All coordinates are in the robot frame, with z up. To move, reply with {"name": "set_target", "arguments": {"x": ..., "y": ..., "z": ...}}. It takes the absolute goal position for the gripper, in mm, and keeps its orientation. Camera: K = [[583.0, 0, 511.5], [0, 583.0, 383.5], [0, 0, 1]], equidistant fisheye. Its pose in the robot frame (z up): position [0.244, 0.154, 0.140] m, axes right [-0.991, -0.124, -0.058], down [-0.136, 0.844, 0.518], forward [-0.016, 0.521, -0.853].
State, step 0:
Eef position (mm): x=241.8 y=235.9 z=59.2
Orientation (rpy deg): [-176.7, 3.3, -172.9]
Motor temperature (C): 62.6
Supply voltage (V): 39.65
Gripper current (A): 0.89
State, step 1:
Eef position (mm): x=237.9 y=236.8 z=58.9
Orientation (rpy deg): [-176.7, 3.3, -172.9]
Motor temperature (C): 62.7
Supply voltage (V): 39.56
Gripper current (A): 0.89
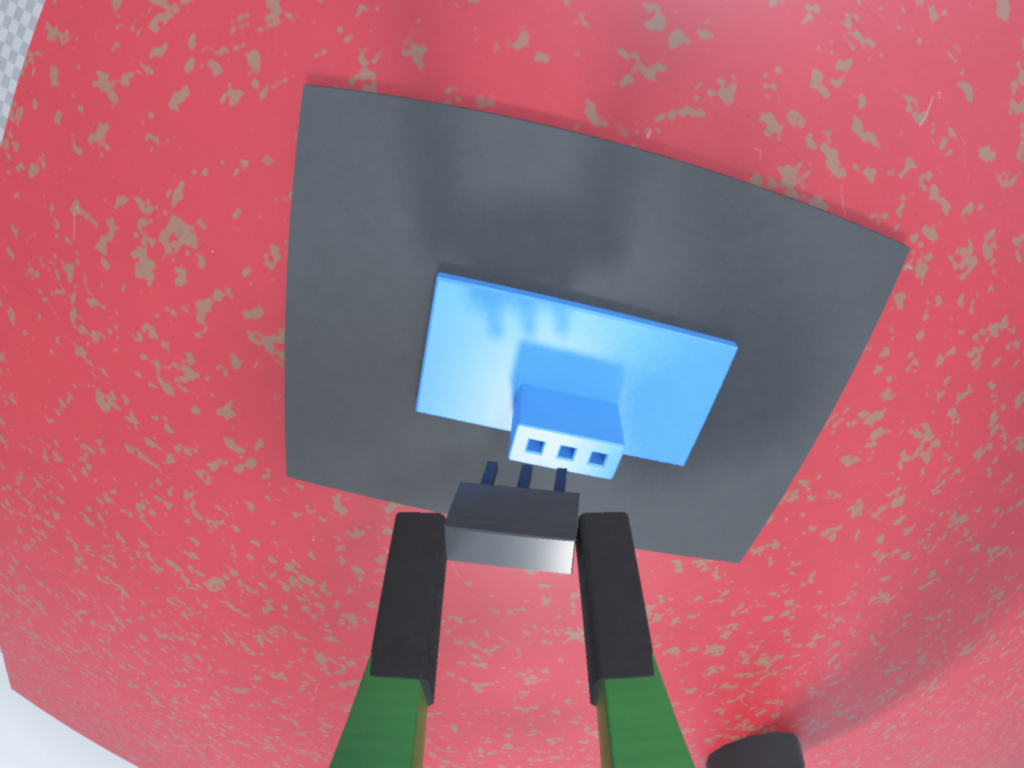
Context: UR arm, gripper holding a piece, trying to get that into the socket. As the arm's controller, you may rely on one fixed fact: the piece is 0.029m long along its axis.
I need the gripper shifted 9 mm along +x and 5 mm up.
{"name": "set_target", "arguments": {"x": 246.9, "y": 236.8, "z": 63.9}}
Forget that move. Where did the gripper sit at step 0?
x=241.8 y=235.9 z=59.2
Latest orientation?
[-176.7, 3.3, -172.9]
